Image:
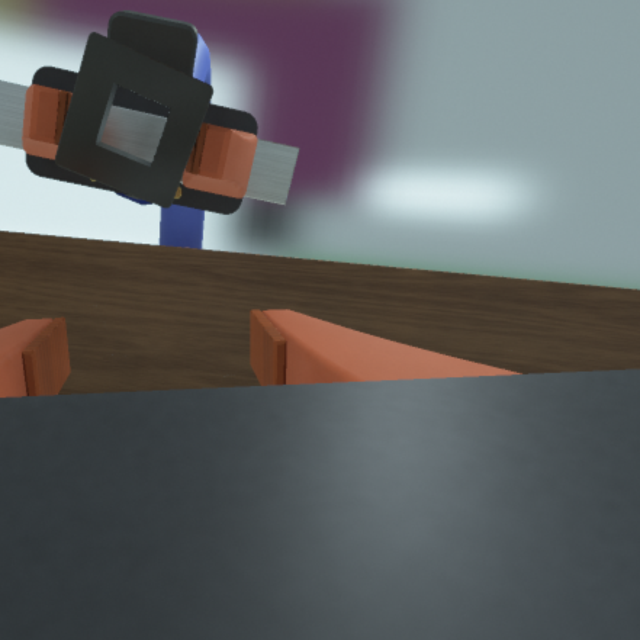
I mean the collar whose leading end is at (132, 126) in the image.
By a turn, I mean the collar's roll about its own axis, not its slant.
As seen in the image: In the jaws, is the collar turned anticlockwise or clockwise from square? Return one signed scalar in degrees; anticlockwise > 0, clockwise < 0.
-10
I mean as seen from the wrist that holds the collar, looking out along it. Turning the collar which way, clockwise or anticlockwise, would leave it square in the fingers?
clockwise
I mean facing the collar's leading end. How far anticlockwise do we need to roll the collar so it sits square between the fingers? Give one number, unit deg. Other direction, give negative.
10
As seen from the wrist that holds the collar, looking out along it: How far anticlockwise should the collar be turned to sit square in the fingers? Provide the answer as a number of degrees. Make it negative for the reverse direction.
-10
